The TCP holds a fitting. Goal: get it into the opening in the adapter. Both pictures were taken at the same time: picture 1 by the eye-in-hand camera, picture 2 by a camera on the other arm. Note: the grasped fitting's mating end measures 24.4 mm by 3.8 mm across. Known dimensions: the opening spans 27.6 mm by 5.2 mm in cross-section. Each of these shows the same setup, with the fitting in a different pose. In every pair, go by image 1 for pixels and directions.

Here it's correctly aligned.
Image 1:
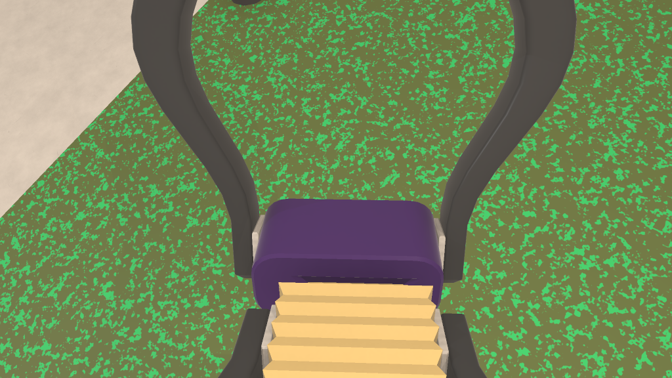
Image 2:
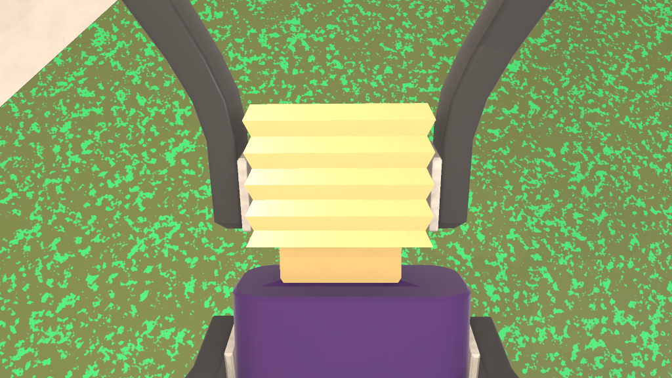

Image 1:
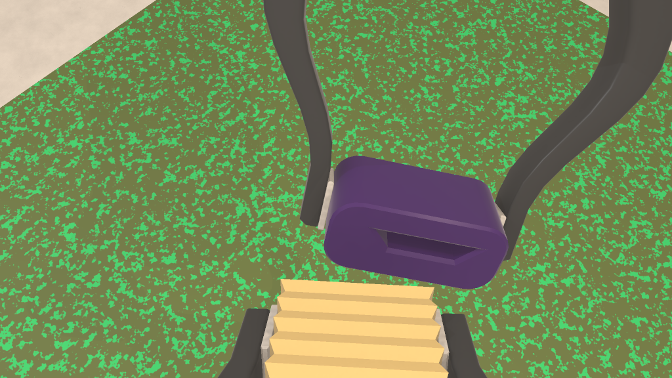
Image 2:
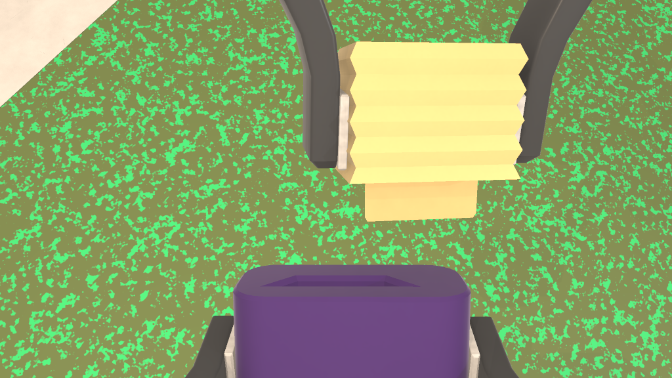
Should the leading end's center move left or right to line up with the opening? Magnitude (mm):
18 mm right
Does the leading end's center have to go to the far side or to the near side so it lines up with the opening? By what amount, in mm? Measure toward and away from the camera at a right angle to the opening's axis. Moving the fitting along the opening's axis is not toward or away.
2 mm to the near side
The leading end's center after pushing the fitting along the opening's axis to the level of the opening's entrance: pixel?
(355, 258)
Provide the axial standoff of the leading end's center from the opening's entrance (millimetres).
12

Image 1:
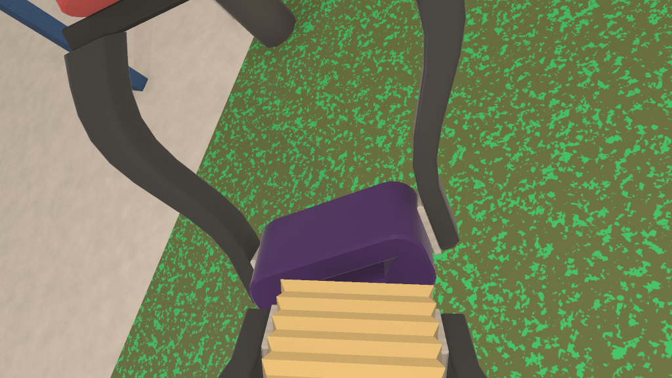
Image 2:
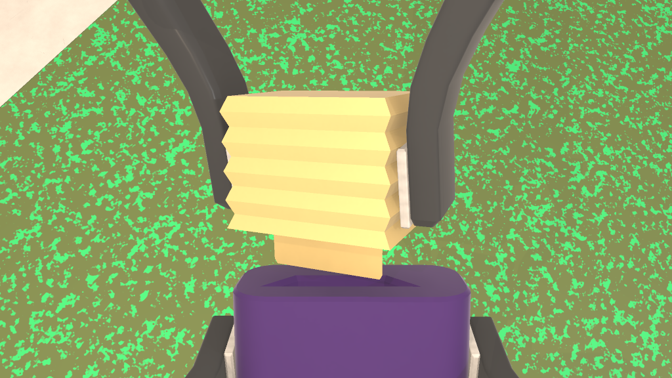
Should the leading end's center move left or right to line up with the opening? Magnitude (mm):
3 mm left
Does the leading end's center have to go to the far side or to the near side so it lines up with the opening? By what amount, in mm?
0 mm
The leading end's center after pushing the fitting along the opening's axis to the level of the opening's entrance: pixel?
(357, 284)
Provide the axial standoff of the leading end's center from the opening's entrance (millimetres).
2

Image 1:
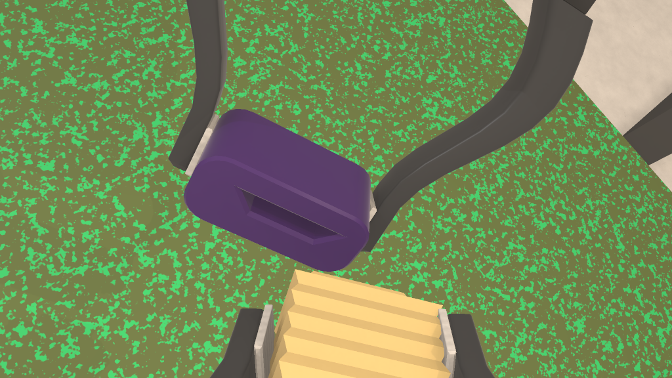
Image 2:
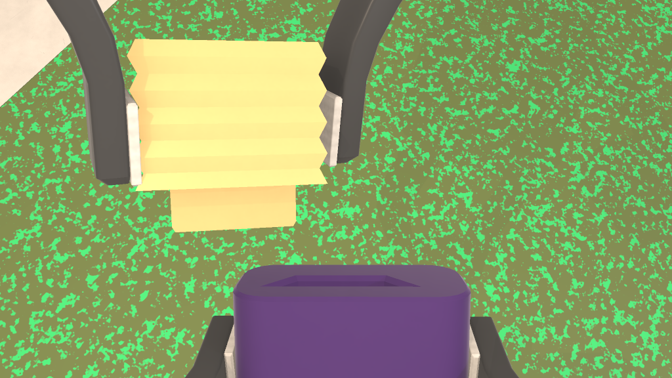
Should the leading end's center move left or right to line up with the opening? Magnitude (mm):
20 mm left
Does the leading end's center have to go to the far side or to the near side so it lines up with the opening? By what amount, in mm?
8 mm to the near side
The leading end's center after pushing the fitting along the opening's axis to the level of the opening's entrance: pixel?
(358, 254)
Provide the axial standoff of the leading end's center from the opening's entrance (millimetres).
11
